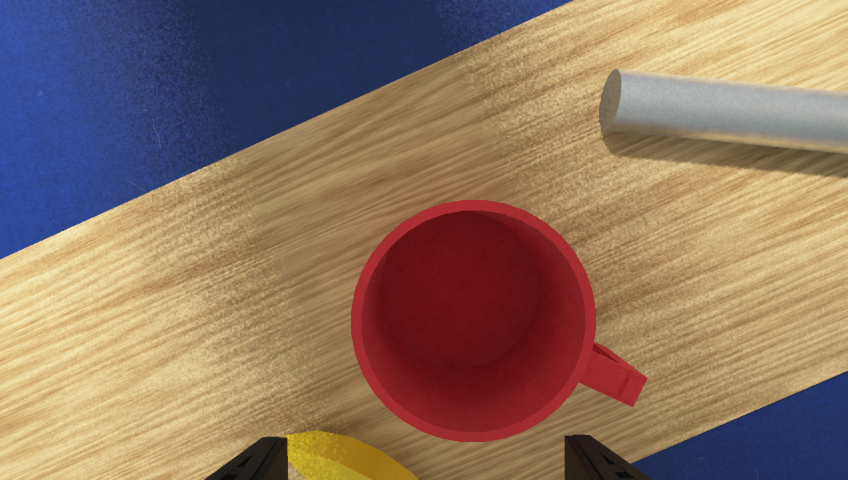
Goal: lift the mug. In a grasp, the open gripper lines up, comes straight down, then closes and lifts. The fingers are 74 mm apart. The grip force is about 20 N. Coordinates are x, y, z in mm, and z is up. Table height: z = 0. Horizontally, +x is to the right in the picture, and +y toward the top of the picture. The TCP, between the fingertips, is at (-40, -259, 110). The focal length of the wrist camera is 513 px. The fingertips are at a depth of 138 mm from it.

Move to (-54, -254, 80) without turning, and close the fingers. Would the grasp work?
No

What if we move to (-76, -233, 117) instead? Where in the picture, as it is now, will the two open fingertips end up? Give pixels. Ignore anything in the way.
(134, 372) and (428, 370)

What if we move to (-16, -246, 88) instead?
(383, 384) and (622, 382)

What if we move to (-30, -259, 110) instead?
(326, 460) and (601, 458)

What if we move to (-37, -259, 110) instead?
(297, 460) and (573, 458)

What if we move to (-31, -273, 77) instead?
(342, 454) and (564, 452)

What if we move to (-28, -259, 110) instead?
(334, 459) and (609, 458)

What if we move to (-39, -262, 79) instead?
(316, 423) and (541, 422)
